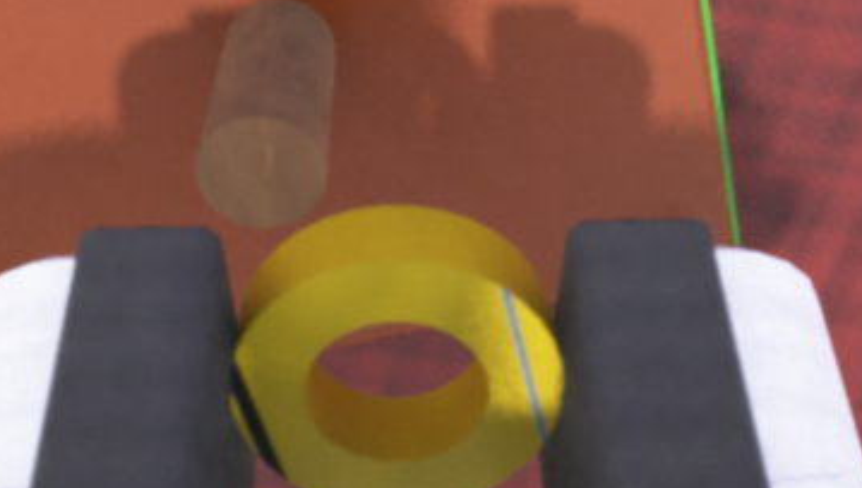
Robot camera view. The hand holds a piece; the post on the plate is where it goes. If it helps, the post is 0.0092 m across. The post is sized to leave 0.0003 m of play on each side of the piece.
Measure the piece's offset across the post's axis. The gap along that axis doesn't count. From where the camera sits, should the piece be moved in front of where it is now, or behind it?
behind
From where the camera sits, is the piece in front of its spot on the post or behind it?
in front
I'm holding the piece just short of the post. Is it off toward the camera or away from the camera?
It's off toward the camera.
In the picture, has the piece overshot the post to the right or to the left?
It has overshot to the right.
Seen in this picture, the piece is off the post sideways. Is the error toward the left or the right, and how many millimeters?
Toward the right, 9.1 mm
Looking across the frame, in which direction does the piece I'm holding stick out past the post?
To the right.
